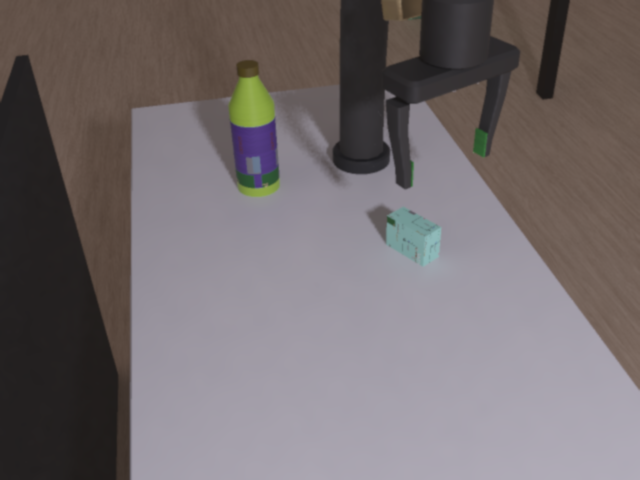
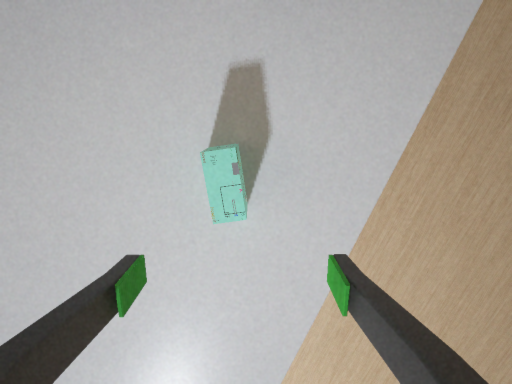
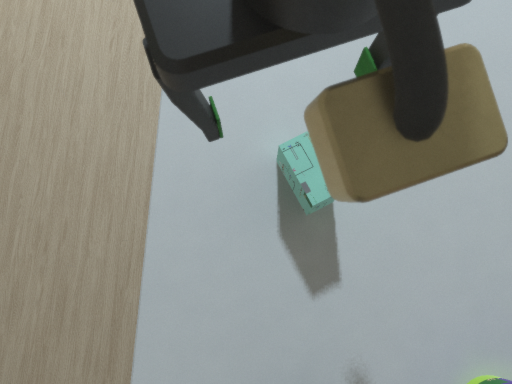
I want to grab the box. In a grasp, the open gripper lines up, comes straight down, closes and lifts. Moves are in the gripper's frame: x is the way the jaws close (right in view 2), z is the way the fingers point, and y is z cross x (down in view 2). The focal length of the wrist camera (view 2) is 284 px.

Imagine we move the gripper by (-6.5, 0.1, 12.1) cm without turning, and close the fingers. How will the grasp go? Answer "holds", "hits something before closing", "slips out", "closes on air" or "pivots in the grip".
hits something before closing
